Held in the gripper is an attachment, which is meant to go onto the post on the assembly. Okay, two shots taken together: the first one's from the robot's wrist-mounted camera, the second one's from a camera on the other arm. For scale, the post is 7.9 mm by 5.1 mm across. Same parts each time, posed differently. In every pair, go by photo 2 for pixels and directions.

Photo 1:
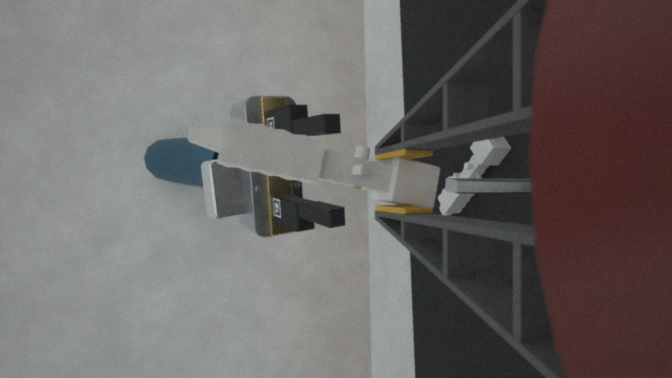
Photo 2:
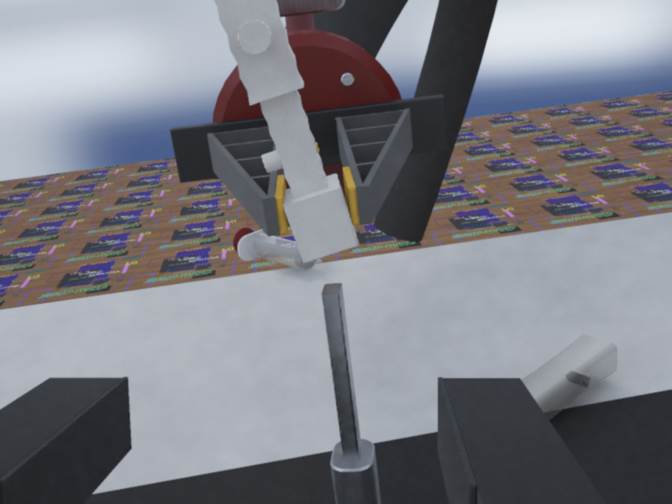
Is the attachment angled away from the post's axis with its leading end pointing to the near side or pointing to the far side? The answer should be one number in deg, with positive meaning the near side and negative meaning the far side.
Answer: 2
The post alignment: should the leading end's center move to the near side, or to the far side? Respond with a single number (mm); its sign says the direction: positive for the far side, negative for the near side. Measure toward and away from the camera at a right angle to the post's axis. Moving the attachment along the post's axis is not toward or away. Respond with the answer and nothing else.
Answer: -1
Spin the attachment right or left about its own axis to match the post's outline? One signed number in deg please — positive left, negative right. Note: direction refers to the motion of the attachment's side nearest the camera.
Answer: 9
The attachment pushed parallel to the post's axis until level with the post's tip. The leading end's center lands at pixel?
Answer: (335, 287)
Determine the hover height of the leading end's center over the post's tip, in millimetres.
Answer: 13 mm

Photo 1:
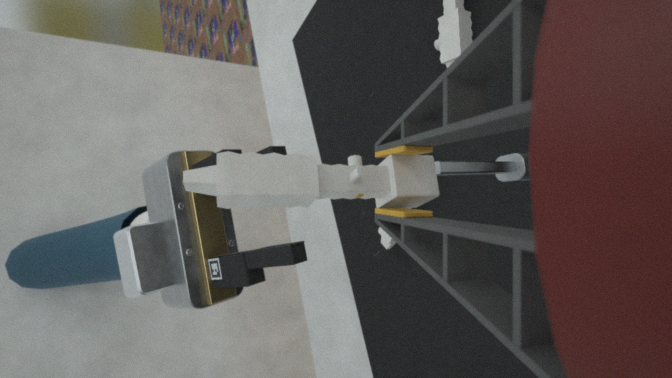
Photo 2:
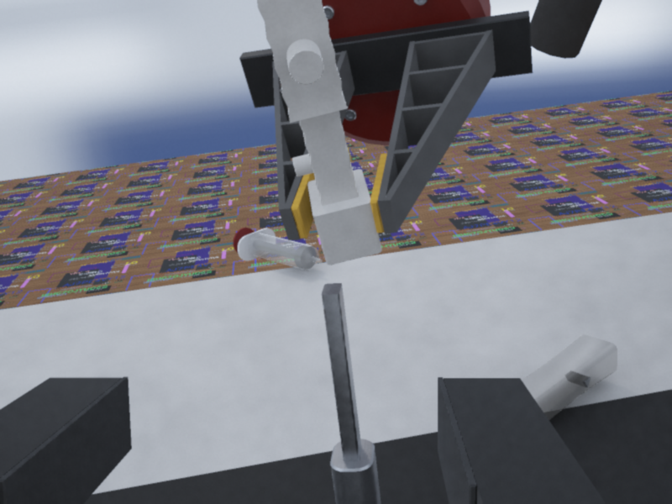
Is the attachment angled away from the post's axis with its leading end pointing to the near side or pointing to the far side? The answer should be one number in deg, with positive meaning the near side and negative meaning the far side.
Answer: -16
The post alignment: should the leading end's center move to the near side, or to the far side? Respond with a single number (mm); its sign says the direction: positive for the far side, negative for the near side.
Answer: -4
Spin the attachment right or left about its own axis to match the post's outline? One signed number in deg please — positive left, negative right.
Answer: 10
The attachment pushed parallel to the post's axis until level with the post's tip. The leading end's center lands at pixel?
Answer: (354, 279)
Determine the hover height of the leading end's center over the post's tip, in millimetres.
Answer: 12 mm
